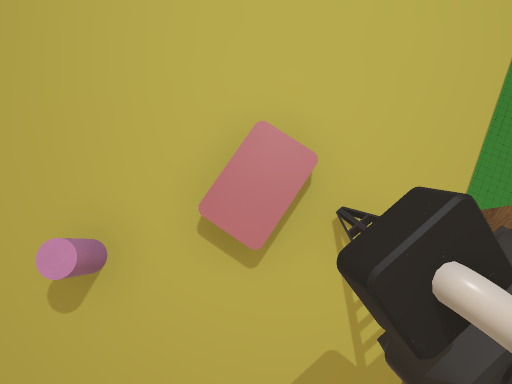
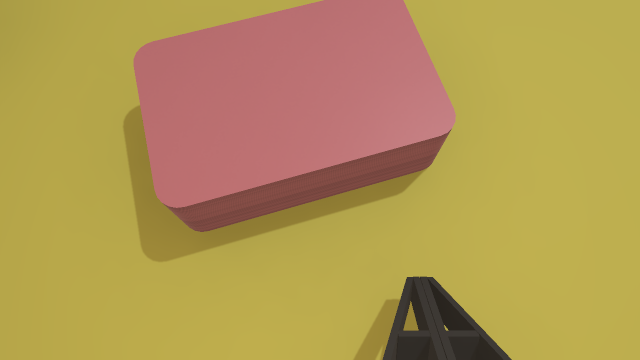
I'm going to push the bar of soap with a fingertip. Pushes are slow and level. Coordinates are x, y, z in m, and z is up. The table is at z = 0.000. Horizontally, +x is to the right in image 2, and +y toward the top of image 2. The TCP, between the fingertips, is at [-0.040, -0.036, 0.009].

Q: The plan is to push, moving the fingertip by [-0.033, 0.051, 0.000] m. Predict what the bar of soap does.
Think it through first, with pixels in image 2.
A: The push goes from [418, 288] to [301, 125].
In image 2, it goes mostly up.
The center of mass is at [292, 108]. Projected to the push's height, it's at [293, 113].
The push's line passes through the center of mass.
Pushing up, through the center of mass, slides it with almost no turn.
Answer: It slides along with almost no turn.

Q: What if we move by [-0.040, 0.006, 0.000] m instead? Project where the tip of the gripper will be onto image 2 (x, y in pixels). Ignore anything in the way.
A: [276, 267]

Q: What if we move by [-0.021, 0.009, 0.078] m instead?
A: [362, 125]
